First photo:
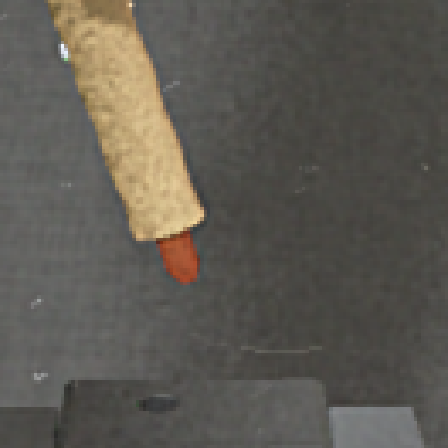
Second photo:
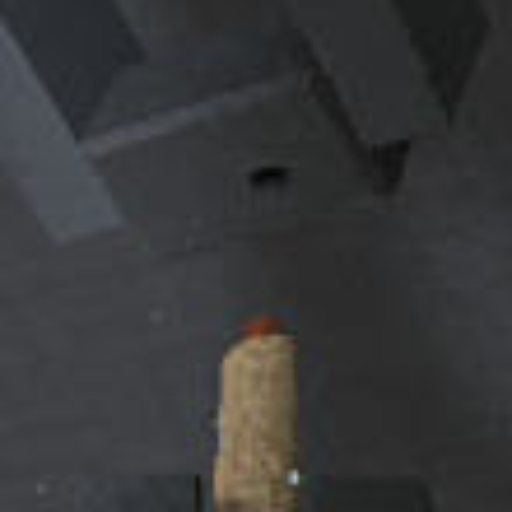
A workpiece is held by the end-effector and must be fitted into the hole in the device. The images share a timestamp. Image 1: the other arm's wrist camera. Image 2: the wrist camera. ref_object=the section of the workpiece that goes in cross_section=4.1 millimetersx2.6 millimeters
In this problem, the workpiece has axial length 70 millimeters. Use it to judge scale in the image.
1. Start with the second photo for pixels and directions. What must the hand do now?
Tilt the workpiece's back end 9.9 degrees left and 14.5 degrees away from the camera, pivoting on its tip. Move the workpiece 4.8 mm left and 9.2 mm towards the camera. Then slide it straight in.

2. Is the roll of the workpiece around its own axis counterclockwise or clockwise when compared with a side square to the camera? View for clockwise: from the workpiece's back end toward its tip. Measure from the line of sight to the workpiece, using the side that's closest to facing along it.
counterclockwise

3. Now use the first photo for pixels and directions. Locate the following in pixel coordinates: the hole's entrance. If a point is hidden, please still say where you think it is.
(158, 403)

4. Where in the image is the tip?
(188, 280)

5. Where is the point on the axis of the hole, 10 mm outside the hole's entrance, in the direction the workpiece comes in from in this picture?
(156, 325)

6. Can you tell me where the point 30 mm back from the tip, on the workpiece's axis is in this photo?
(103, 45)

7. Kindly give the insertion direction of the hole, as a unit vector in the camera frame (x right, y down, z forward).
[-0.01, 0.90, 0.45]

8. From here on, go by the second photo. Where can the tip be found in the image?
(261, 322)

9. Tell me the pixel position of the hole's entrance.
(270, 181)

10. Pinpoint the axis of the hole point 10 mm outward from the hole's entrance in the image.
(245, 239)

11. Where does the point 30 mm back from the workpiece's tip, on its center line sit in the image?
(256, 493)

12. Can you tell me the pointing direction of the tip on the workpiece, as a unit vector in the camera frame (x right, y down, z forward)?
[-0.03, -0.50, 0.86]

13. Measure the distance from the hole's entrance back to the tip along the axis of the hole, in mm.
10.7 mm

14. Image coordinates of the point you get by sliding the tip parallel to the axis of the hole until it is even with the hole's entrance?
(286, 259)

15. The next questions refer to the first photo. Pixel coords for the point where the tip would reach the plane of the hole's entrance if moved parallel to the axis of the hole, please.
(189, 360)
